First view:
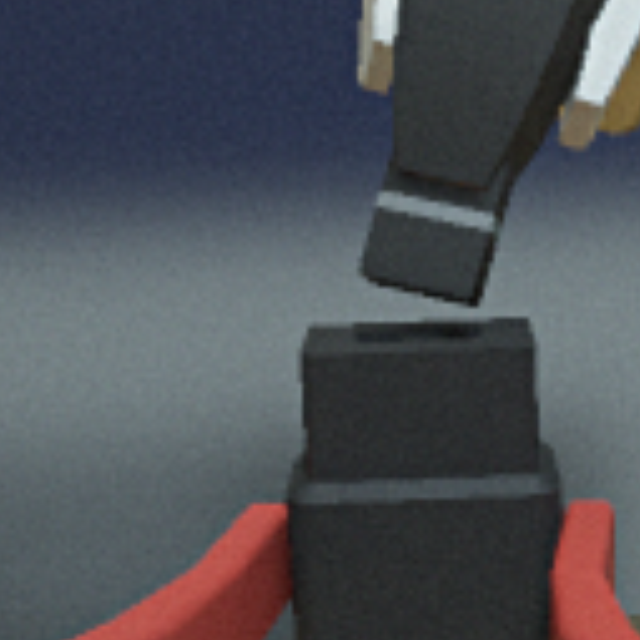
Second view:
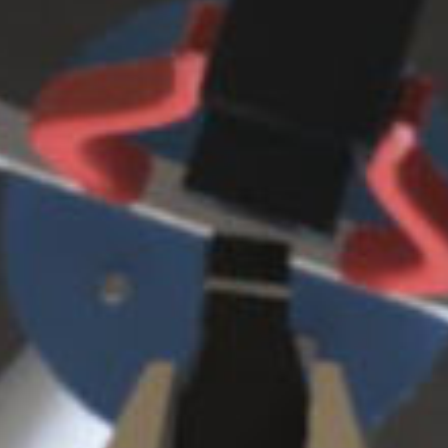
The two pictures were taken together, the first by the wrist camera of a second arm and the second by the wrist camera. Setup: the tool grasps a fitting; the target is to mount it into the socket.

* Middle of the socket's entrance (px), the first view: (418, 335)
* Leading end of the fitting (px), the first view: (418, 291)
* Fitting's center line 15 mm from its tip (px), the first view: (476, 86)
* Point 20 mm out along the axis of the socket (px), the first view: (409, 37)
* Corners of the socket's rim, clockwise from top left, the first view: (355, 333), (481, 328), (482, 338), (353, 343)
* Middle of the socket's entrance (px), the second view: (257, 218)
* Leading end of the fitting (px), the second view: (248, 242)
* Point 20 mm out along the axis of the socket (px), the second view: (191, 412)
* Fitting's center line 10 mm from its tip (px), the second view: (244, 338)
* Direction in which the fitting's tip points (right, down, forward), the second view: [0.00, -0.85, 0.53]
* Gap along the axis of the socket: 3 mm
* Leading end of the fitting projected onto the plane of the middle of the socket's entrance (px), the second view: (256, 216)
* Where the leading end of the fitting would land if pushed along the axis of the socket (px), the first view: (419, 331)
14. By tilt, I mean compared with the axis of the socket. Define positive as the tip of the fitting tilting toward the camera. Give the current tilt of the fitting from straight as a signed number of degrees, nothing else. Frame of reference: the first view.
19
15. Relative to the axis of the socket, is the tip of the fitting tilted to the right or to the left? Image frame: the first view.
Left
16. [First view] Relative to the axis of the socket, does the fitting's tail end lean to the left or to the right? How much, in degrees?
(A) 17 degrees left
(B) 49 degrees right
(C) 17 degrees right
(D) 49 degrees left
C
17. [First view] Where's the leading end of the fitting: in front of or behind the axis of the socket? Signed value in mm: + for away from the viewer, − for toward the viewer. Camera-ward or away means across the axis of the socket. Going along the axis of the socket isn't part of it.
+2
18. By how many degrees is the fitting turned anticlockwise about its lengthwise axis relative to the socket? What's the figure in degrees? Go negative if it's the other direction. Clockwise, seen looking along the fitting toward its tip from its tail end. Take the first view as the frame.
-15
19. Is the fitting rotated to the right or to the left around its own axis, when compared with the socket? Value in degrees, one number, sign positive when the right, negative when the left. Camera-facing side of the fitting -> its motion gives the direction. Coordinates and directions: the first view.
-15
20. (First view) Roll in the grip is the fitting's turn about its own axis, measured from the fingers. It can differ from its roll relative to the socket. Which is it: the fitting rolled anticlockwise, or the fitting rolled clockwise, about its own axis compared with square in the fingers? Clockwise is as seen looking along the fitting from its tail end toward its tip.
Clockwise
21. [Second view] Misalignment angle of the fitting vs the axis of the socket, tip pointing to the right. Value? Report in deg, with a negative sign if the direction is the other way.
-15
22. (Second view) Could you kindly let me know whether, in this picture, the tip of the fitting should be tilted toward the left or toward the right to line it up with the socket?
The tip should be tilted toward the right.
